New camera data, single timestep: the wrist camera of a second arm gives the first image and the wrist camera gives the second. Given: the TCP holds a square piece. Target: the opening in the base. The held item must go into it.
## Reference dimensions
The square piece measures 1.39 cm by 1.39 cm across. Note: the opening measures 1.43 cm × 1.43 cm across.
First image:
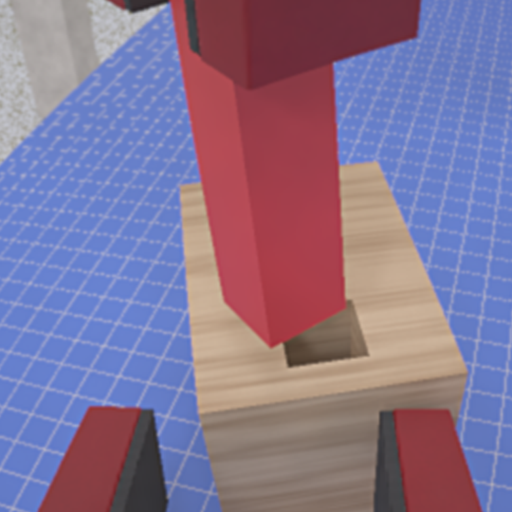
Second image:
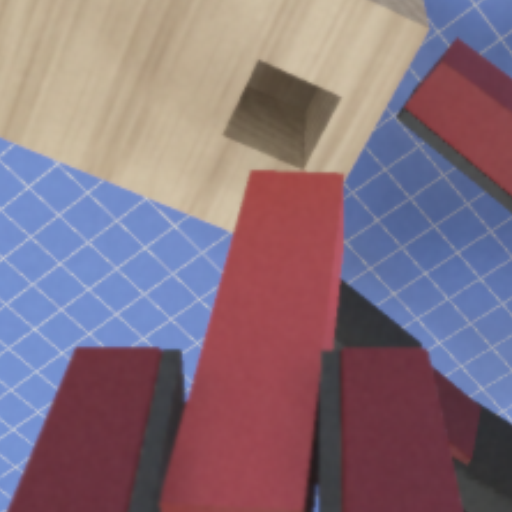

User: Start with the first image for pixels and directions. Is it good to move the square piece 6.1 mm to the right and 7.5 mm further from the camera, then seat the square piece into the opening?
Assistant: Not yet. Swing the square piece's back end 3° to the right and 3° nearer to the camera, pivoting on its leading end. Turn it 26° clockwise, as seen from its back end. Then make that move, and slide it straight in.

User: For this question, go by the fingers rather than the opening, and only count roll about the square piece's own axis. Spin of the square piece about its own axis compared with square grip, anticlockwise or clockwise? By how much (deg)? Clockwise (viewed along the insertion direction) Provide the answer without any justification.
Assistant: 0°
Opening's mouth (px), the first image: [321, 332]
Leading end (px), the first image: [283, 304]
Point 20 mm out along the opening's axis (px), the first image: [320, 245]
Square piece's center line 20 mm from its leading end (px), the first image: [270, 197]
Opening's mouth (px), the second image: [281, 116]
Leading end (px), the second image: [297, 211]
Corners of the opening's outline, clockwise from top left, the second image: [258, 59], [342, 97], [303, 170], [221, 135]
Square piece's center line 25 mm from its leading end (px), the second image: [280, 305]
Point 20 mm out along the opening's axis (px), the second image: [276, 174]
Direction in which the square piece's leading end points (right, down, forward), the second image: [0.06, -0.55, 0.84]
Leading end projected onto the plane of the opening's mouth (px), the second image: [300, 168]
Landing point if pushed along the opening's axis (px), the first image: [287, 365]

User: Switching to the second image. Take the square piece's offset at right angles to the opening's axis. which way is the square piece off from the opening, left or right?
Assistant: right
